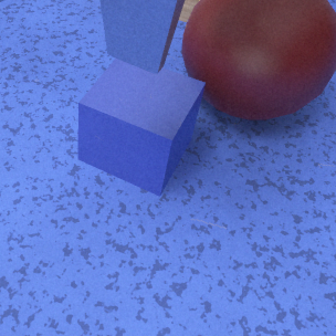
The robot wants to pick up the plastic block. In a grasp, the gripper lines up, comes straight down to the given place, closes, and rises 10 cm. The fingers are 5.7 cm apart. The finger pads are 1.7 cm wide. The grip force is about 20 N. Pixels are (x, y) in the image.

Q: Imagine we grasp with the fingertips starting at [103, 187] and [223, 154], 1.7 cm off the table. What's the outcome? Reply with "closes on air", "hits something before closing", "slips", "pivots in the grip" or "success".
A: slips
